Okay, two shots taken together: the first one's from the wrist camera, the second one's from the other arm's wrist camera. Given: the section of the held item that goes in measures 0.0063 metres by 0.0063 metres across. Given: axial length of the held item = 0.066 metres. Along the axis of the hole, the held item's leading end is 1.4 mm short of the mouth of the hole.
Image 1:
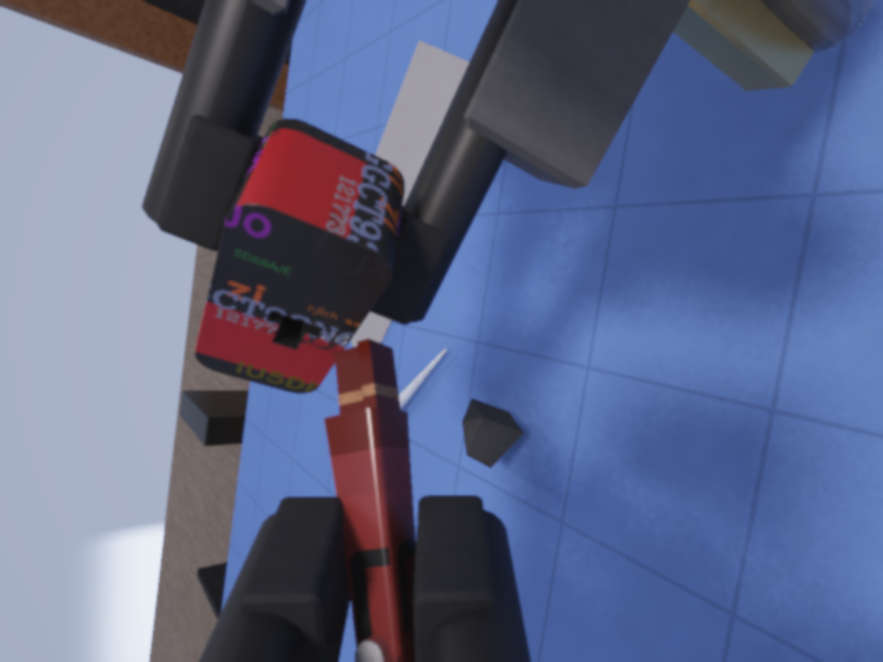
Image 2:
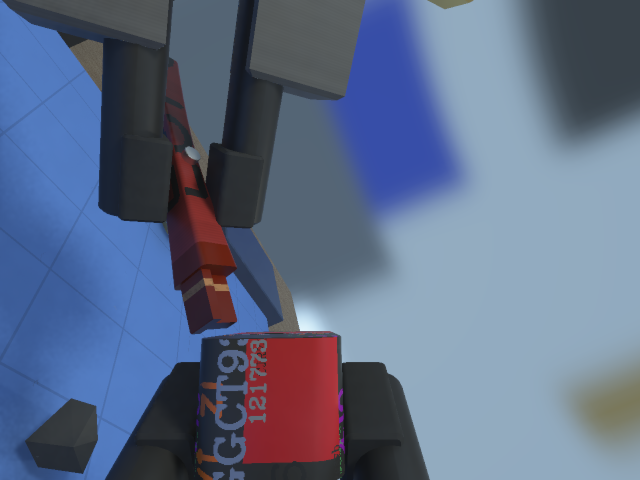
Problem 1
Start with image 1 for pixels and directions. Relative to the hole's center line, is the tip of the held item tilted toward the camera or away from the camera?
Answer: Toward

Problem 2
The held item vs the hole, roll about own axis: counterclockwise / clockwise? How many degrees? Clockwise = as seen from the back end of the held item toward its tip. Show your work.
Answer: Across its tip, its midline runs from (340, 354) to (381, 342)
Matched to the hole, that would run from (352, 355) to (369, 341)
So it's rolled about 38° clockwise
=> Clockwise, 38°

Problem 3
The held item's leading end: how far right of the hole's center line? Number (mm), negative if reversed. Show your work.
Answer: Tip at (360, 348), hole at (290, 333)
Gap along the axis ≈ 1.4 mm
Pushed straight in, it lands at (362, 339)
Its miss has a component of 71.0 px right
Scale that way ≈ 7.7 px/mm
Offset = 71.0 / 7.7 = 9.2 mm
=> +9.2

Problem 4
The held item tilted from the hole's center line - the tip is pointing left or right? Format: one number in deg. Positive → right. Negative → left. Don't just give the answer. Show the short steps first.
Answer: Tip at (360, 348)
30 mm back along its center line: (387, 600)
If it were straight, that would be at (314, 607)
The difference has a component of 82.7 px right
At about 9.55 px/mm, that's 82.7 / 9.55 = 8.7 mm
Its back end leans asin(8.7 / 30) = 17° that way, so its tip points left
=> -17
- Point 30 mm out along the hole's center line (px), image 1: (217, 583)
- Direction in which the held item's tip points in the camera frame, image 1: [-0.15, -0.94, 0.29]
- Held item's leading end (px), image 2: (217, 326)
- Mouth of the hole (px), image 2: (272, 333)
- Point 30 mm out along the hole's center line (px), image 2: (275, 174)
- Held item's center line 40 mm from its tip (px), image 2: (174, 148)
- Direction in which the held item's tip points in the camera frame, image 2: [0.35, 0.84, -0.41]
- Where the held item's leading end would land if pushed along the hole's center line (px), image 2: (217, 334)

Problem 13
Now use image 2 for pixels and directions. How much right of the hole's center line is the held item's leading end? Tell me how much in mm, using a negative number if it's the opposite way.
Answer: -9.2
